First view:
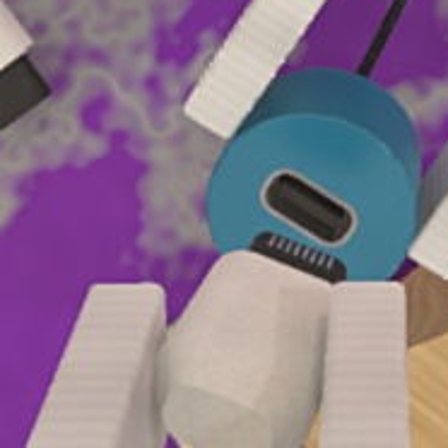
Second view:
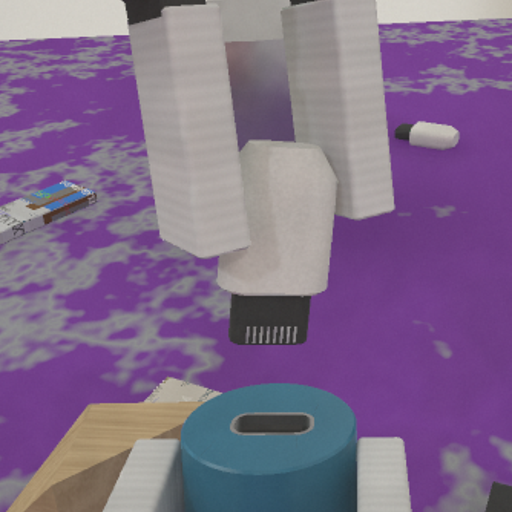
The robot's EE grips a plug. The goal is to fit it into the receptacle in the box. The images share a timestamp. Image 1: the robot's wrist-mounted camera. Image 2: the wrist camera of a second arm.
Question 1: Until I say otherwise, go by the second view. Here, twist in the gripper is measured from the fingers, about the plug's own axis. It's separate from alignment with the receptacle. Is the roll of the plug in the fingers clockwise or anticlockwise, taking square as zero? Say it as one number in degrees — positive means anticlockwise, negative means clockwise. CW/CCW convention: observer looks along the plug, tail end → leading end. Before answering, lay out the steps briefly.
Across its leading end, its midline runs from (228, 338) to (305, 337)
Square in the fingers, that would run from (231, 343) to (301, 332)
So it's rolled about 19° clockwise
So: -19
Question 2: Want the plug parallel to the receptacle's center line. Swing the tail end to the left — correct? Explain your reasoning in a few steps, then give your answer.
Leading end at (267, 337)
30 mm back along its center line: (280, 192)
If it were straight, that would be at (262, 192)
The difference has a component of 17.6 px to the right
At about 5.18 px/mm, that's 17.6 / 5.18 = 3.4 mm
Its tail end leans asin(3.4 / 30) = 7° that way, so its leading end points to the left
So: yes
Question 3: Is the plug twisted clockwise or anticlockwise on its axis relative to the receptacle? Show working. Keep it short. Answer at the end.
Across its leading end, its midline runs from (228, 338) to (305, 337)
Matched to the receptacle, that would run from (228, 334) to (306, 341)
So it's rolled about 15° anticlockwise
So: anticlockwise
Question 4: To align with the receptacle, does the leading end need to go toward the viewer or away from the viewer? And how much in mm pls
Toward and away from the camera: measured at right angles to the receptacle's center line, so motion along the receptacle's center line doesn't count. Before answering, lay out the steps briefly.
The second view: leading end at (267, 337), receptacle at (272, 423)
The first view: leading end at (298, 264), receptacle at (308, 208)
Let g be the gap along the axis, d the offset away from the second view's camera, and s the offset to the right in the second view
s ≈ -0.5 mm
In the second view it looks 16.5 mm out along the axis: 0.88 g + 0.48 d = 16.5
In the first view it looks 8.4 mm out along the axis: 0.5 g + 0.85 d - 0.16 s = 8.4
Solving: g = 19.7 mm, d = -1.8 mm
So: away, 1.8 mm
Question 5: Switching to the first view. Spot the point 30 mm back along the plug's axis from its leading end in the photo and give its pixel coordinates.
(240, 379)
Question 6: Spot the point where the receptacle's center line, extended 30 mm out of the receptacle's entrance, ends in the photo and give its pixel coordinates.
(279, 311)
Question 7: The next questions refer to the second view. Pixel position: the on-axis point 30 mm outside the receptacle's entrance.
(268, 286)
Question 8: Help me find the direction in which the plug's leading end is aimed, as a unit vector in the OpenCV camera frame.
[-0.10, 0.98, 0.18]
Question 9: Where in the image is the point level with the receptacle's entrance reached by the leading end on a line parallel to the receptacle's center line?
(270, 428)
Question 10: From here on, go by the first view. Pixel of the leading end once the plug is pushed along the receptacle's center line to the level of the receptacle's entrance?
(315, 200)
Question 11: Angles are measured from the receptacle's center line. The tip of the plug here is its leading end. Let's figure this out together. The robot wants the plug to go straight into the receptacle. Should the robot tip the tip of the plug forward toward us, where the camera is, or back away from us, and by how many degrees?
Forward toward us, 2 degrees.
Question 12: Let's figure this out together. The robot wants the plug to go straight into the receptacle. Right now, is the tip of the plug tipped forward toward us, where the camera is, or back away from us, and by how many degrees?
Back away from us, 2 degrees.
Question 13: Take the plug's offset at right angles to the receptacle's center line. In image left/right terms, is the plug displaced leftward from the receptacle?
No
